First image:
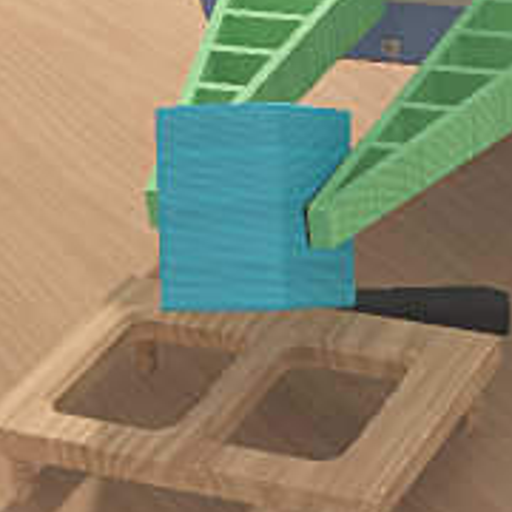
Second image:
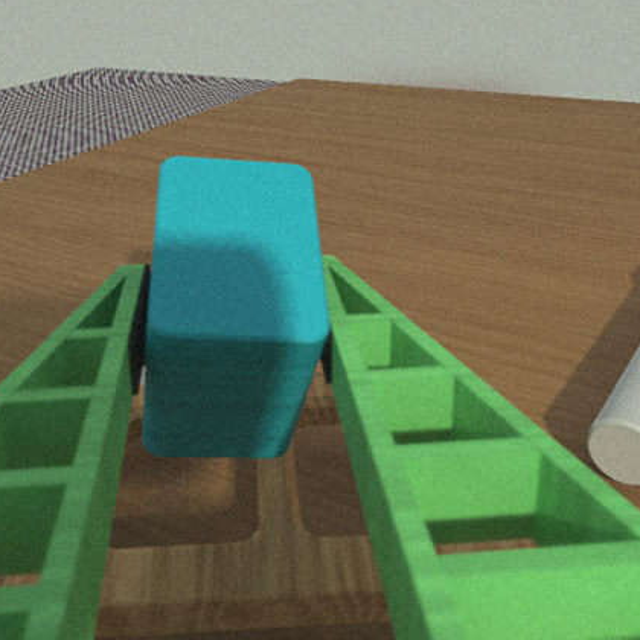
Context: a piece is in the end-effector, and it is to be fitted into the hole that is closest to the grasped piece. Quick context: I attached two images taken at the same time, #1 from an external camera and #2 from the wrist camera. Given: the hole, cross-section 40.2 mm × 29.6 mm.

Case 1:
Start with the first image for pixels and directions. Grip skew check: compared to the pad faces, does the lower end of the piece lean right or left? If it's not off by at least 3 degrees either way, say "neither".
Right

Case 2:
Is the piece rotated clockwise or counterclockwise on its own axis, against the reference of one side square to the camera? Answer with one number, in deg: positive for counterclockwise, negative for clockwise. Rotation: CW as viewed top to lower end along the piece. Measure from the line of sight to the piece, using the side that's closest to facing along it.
-26

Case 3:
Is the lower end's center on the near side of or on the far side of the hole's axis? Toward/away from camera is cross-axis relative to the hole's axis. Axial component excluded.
Far side

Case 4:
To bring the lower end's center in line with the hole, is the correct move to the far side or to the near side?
Near side

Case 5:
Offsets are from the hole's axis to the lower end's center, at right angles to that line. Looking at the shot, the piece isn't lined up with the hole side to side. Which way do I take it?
Right

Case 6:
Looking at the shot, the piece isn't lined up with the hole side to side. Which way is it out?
Left

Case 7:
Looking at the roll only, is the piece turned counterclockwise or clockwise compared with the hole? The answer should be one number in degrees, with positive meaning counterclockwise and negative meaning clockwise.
2

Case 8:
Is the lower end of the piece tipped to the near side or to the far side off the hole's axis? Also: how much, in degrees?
Near side, 29 degrees

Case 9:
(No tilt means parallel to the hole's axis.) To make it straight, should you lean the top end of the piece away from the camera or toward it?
toward
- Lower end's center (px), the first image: x=260, y=308
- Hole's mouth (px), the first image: x=310, y=395
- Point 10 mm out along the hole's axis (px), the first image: x=305, y=353
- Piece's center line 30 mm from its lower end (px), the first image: x=256, y=158
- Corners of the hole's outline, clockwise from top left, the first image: x=288, y=336, x=414, y=357, x=333, y=459, x=201, y=434
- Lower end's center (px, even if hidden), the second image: x=216, y=366
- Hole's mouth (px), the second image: x=184, y=464
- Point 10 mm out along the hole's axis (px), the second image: x=181, y=423
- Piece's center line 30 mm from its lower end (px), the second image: x=232, y=275
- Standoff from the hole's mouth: 21 mm
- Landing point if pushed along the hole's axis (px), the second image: x=222, y=454
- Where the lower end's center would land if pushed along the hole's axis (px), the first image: x=270, y=395
